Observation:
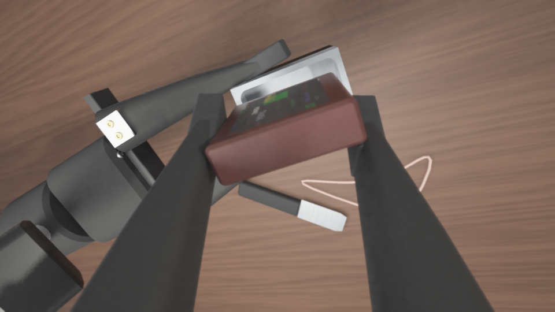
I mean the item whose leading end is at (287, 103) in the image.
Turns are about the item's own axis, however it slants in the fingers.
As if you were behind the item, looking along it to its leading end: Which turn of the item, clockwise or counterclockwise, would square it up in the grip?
clockwise

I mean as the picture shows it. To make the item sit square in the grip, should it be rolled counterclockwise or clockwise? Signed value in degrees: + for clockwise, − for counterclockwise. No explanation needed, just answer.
+21

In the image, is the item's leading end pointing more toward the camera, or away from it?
away

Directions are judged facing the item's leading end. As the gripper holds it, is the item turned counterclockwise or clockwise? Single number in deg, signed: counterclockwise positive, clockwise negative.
-21

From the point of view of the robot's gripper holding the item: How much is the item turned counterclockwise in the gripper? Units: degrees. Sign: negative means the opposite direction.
+21
